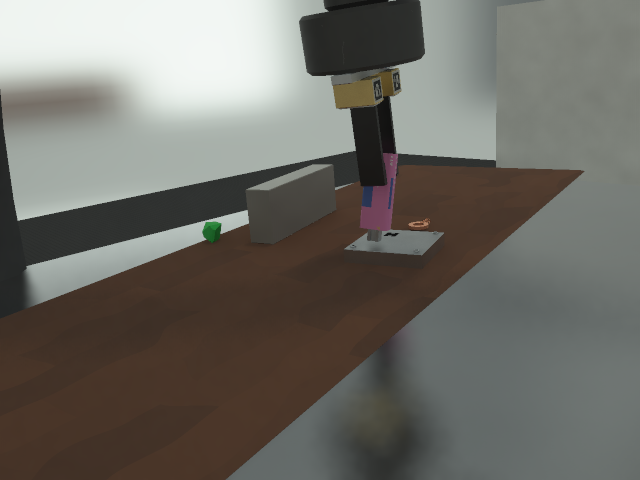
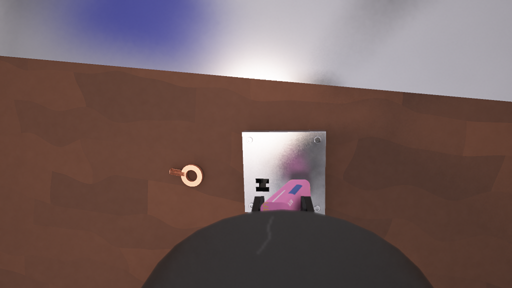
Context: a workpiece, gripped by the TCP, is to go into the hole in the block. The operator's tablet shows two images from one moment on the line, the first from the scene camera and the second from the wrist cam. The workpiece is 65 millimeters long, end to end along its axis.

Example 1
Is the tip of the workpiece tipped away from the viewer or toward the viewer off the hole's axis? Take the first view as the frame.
Toward
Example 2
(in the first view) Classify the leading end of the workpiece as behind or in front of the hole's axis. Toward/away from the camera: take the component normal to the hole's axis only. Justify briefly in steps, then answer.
The first view: tip at (374, 240), hole at (391, 234)
The second view: tip at (301, 192), hole at (262, 185)
Let g be the gap along the axis, d the offset away from the first view's camera, and s the offset to the right in the first view
s ≈ -13.3 mm
In the first view it looks -4.0 mm out along the axis: 0.96 g + 0.27 d = -4.0
In the second view it looks 26.3 mm across the axis (right is positive): -0.66 d - 0.75 s = 26.3
Solving: g = 2.8 mm, d = -24.7 mm
Answer: In front
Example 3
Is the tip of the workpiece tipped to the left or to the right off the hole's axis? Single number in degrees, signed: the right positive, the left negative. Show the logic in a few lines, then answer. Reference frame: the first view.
Tip at (374, 240)
30 mm back along its center line: (377, 200)
If it were straight, that would be at (372, 201)
The difference has a component of 5.8 px to the right
At about 1.38 px/mm, that's 5.8 / 1.38 = 4.2 mm
Its rear end leans asin(4.2 / 30) = 8° that way, so its tip points to the left
Answer: -8
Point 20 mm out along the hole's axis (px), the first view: (390, 209)
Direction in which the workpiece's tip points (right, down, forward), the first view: [-0.08, 0.98, 0.17]
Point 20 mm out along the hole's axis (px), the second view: (257, 194)
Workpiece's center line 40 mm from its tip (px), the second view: (288, 209)
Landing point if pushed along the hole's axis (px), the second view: (302, 190)
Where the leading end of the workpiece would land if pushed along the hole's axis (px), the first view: (374, 244)
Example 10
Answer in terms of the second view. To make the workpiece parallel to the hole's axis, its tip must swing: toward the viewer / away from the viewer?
Toward
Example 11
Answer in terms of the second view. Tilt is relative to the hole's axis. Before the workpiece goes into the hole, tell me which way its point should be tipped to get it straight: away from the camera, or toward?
Toward
